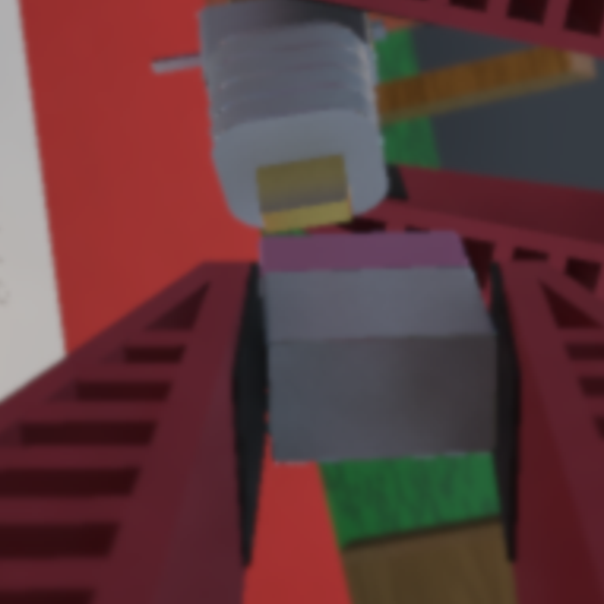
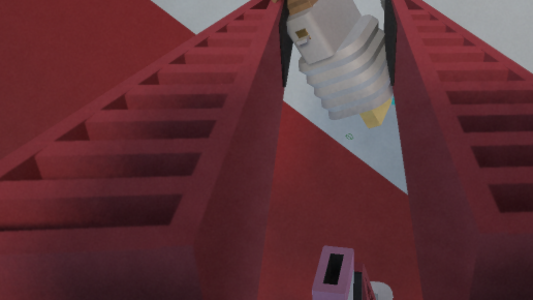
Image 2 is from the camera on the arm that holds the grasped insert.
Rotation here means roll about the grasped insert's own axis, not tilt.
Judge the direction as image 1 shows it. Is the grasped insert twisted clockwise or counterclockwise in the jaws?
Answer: counterclockwise

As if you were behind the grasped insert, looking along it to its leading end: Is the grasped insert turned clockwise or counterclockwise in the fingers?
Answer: clockwise

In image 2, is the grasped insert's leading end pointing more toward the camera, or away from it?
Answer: away

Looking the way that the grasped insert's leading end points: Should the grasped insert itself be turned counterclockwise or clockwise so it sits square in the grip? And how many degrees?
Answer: counterclockwise, 23°

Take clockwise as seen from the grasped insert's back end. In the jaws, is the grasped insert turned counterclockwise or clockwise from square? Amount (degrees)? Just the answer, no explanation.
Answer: clockwise, 23°
